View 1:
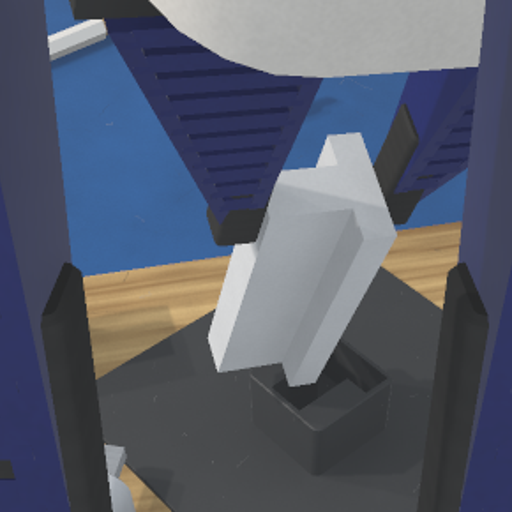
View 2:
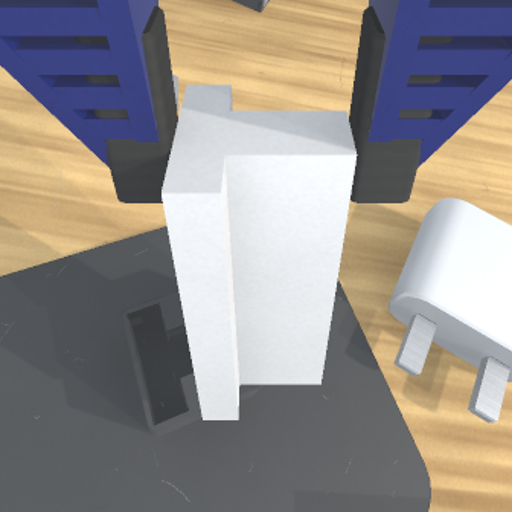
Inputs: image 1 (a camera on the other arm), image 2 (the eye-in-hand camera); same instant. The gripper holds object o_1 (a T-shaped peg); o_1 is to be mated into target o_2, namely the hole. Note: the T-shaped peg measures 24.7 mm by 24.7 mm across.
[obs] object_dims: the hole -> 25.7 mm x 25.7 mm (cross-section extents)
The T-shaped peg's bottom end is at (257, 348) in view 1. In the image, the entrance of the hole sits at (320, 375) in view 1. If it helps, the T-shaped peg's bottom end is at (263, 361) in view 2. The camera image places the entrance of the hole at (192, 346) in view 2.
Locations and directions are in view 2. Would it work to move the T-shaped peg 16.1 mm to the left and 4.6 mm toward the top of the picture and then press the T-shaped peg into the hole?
Not yet. Tilt the T-shaped peg's top 7 deg to the right and 19 deg toward the bottom of the picture, pivoting on its leading end. Twist it 23 deg anticlockwise, as seen from its top. Then make that move, and slide it straight in.
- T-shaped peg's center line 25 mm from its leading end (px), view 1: (278, 296)
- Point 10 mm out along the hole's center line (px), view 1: (321, 348)
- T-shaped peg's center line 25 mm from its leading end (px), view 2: (263, 294)
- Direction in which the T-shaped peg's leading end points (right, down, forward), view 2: [0.00, 0.78, 0.62]
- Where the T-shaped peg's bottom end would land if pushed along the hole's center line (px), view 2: (257, 368)
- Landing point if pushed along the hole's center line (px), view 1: (259, 378)
